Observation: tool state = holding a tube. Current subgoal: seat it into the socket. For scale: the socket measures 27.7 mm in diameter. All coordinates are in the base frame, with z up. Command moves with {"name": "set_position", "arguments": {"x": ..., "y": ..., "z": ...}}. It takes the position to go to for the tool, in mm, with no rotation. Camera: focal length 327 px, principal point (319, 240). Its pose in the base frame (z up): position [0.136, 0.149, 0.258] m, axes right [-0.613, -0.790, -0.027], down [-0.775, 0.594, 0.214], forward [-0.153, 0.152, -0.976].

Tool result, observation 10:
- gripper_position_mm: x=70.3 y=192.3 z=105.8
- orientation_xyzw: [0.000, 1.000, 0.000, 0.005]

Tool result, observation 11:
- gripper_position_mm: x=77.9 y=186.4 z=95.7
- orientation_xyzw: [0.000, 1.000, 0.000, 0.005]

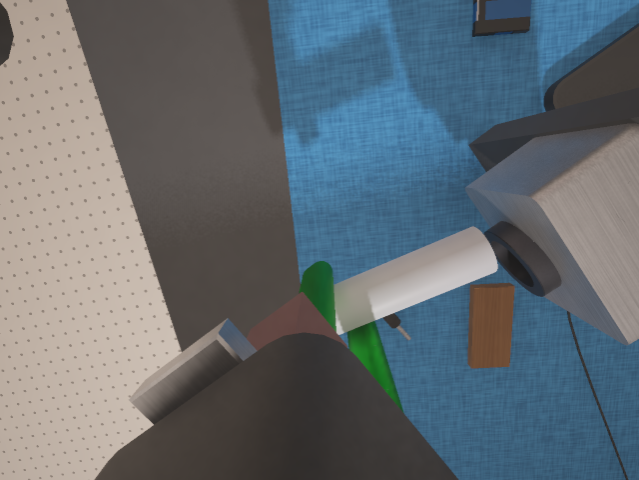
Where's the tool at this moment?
x=77.9 y=186.4 z=95.7
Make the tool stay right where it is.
{"name": "set_position", "arguments": {"x": 77.9, "y": 186.4, "z": 95.7}}
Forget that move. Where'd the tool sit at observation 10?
x=70.3 y=192.3 z=105.8
